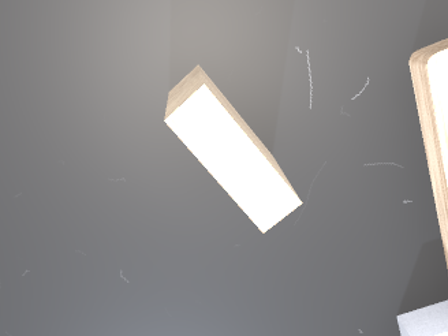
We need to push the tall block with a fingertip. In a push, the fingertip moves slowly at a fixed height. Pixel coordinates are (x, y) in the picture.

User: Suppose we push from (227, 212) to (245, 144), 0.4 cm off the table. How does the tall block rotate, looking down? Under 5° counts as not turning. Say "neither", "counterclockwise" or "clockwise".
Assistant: counterclockwise

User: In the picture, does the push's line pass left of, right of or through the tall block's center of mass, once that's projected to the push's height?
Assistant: Right of it

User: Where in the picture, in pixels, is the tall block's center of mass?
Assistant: (227, 141)
